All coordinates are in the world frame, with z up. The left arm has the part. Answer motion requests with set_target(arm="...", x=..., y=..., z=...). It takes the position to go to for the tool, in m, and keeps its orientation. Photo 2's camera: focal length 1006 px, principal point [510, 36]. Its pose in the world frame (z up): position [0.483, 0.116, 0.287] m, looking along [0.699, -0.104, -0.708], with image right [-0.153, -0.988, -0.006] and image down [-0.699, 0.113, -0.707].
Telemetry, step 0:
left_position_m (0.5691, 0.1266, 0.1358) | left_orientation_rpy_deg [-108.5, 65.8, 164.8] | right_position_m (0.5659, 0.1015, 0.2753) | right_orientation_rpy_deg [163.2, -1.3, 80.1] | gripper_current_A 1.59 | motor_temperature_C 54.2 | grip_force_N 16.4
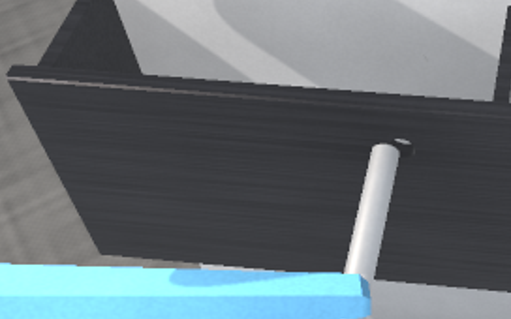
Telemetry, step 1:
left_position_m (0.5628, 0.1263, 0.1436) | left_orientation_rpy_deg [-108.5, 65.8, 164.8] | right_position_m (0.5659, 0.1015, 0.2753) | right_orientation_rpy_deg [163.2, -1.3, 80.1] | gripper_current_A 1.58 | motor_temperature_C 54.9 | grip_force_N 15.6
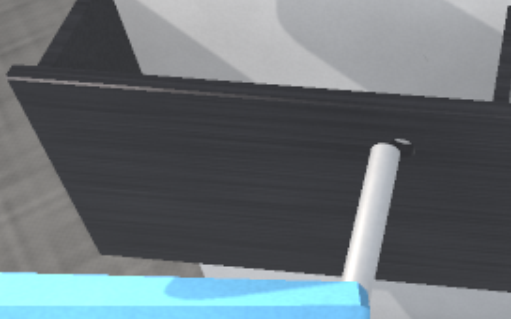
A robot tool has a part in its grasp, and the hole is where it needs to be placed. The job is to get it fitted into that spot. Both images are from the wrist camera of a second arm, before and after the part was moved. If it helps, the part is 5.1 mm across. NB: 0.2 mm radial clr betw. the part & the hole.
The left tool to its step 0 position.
set_target(arm="left", x=0.5691, y=0.1266, z=0.1358)
